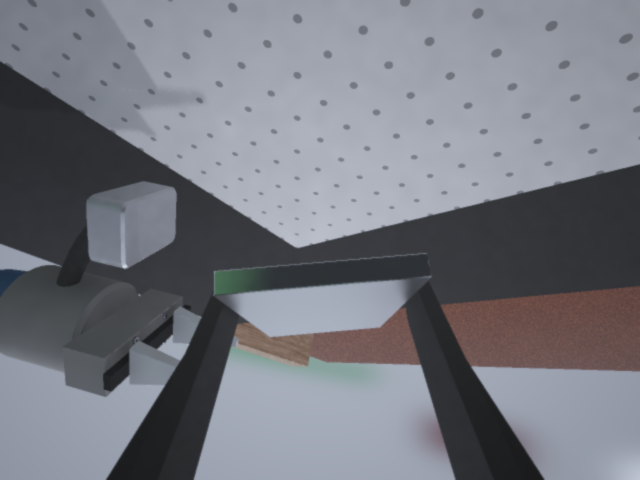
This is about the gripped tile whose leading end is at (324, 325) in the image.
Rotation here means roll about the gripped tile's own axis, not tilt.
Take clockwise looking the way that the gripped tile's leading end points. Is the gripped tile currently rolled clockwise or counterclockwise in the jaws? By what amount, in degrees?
counterclockwise, 5°
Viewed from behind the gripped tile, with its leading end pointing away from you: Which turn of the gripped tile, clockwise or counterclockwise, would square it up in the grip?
clockwise
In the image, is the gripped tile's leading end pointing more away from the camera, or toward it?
away
